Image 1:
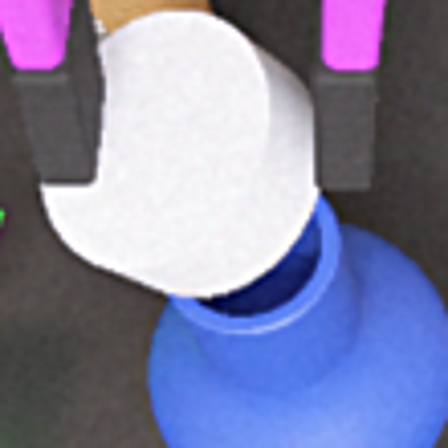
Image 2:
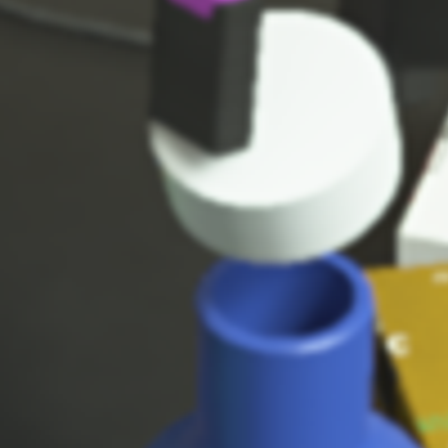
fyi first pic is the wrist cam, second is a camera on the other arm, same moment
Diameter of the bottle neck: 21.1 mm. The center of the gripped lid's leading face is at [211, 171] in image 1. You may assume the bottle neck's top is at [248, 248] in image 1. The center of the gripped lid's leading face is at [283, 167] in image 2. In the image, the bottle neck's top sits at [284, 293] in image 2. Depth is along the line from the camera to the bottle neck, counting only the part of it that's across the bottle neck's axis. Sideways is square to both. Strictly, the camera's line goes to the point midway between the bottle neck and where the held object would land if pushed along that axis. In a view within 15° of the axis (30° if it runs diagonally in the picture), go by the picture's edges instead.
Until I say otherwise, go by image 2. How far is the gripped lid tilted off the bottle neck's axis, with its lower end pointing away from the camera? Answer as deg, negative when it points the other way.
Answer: 19

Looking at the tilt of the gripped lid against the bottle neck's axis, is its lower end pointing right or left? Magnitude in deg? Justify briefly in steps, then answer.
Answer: Lower end at [283, 167]
10 mm back along its center line: [270, 114]
If it were straight, that would be at [283, 93]
The difference has a component of 13.5 px left
At about 9.0 px/mm, that's 13.5 / 9.0 = 1.5 mm
Its tail end leans asin(1.5 / 10) = 9° that way, so its lower end points right
So: 9° right

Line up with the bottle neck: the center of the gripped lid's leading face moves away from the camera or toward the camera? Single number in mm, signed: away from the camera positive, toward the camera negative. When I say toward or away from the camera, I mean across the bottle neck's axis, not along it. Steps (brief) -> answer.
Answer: Image 2: lower end at [283, 167], bottle neck at [284, 293]
Image 1: lower end at [211, 171], bottle neck at [248, 248]
Let g be the gap along the axis, d the offset away from image 2's camera, and s the offset to the right in image 2
s ≈ -0.2 mm
In image 2 it looks 14.4 mm out along the axis: 0.79 g + 0.61 d = 14.4
In image 1 it looks -0.2 mm across the axis (right is positive): 0.89 d + 0.46 s = -0.2
Solving: g = 18.3 mm, d = -0.1 mm
So: 0.1
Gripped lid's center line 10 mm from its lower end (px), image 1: [158, 142]
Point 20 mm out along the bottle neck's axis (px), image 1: [209, 163]
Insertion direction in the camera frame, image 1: [0.20, 0.41, 0.89]
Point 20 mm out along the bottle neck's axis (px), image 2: [285, 154]
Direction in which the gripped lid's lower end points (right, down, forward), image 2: [0.17, 0.57, 0.80]
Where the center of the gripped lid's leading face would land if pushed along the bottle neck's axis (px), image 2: [282, 294]
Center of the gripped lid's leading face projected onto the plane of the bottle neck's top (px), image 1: [246, 248]

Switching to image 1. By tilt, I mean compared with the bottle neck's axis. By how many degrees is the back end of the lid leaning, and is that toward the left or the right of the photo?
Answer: 21°, toward the left.

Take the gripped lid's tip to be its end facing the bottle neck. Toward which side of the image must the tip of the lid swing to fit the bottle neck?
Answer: Left
